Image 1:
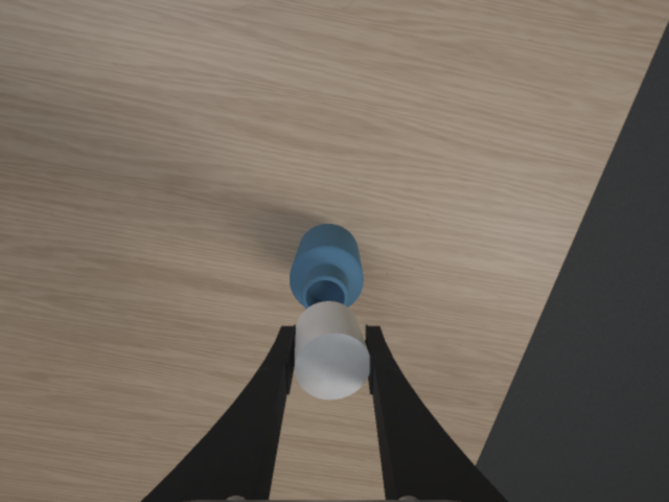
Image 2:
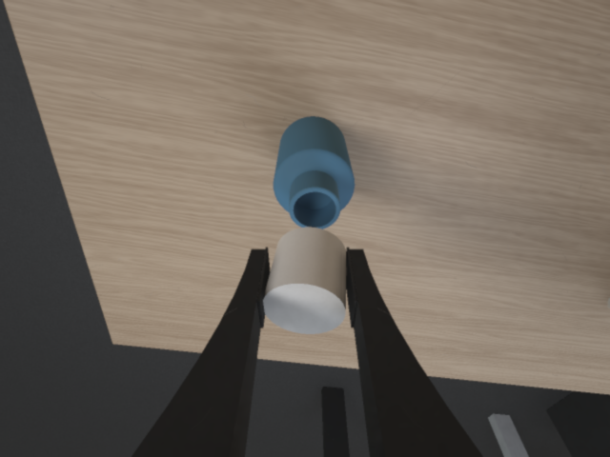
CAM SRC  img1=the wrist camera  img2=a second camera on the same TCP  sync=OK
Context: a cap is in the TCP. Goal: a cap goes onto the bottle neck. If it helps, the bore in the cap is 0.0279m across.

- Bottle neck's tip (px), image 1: (325, 298)
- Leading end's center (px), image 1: (327, 330)
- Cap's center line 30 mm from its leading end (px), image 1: (333, 367)
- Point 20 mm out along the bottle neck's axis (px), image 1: (324, 315)
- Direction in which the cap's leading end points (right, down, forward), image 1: [-0.10, -0.28, 0.95]
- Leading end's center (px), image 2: (311, 253)
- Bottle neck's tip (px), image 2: (314, 210)
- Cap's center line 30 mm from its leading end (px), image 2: (303, 310)
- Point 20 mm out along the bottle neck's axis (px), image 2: (315, 234)
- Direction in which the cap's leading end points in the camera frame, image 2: [0.10, -0.65, 0.76]
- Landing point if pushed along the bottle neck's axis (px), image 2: (310, 210)
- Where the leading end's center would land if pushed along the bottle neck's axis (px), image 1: (328, 298)
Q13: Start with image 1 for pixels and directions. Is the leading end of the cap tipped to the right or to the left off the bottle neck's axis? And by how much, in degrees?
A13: Left, 6°
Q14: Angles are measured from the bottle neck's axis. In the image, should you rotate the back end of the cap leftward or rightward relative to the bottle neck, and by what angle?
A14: Leftward, 6°
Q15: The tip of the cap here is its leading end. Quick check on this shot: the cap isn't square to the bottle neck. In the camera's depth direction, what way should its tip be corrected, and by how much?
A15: Toward the camera, 3°
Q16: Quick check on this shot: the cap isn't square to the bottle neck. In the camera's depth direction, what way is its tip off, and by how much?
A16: Away from the camera, 3°
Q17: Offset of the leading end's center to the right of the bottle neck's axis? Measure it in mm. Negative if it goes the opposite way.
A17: 2.1
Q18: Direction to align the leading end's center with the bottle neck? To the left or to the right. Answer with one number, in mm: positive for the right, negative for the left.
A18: -2.1
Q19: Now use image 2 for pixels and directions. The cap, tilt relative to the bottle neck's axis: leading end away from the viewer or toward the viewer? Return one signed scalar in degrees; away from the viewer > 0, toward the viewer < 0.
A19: -3
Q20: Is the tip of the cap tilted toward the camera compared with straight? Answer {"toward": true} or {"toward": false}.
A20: {"toward": true}
